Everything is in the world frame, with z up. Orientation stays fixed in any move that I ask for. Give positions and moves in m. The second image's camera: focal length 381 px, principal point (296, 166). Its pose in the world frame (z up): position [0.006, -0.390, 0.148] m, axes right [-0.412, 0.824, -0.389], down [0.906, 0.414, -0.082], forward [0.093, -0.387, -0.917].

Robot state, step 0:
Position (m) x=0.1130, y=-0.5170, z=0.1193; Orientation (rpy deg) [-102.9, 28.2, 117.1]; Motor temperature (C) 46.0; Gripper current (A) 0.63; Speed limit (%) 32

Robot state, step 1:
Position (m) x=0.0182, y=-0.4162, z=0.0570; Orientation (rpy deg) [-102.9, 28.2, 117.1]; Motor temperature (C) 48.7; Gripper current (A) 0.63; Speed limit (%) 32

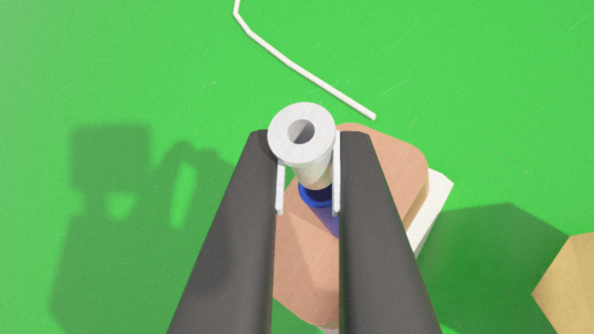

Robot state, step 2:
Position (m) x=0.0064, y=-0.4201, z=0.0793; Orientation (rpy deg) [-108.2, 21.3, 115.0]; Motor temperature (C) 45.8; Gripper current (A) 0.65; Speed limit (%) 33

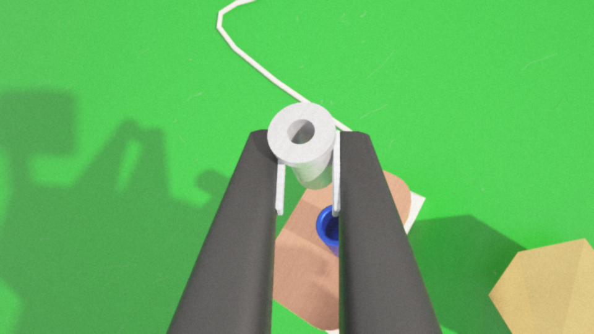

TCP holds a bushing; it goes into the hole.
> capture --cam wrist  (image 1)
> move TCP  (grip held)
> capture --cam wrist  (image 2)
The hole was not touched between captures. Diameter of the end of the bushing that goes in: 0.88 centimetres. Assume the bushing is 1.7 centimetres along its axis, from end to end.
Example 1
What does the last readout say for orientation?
[-108.2, 21.3, 115.0]
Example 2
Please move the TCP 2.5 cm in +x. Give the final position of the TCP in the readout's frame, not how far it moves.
x=0.0314, y=-0.4201, z=0.0793
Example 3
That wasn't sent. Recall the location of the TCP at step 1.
x=0.0182, y=-0.4162, z=0.0570
